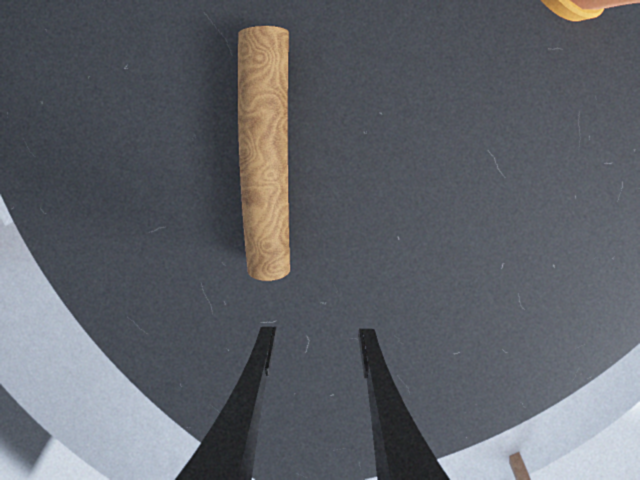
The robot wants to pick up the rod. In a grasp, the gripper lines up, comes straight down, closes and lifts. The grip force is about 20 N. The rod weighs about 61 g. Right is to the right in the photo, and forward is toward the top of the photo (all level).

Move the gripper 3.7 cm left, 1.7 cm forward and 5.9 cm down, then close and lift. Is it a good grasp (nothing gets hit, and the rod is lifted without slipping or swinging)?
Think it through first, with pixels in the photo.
Open fingertips: [234, 253] and [296, 255]
Their height above the table: 1.1 cm
Way in: clear.
The fingers overlap it by 1.8 cm from their tips.
Width at the pads: 2.8 cm
Once gripped, the pads press on it head-on.
Weight: about 61 g
Center of mass: [263, 157], 6.7 cm horizontally from the middle of where it's gripped
The pads can hold that.
Answer: Yes
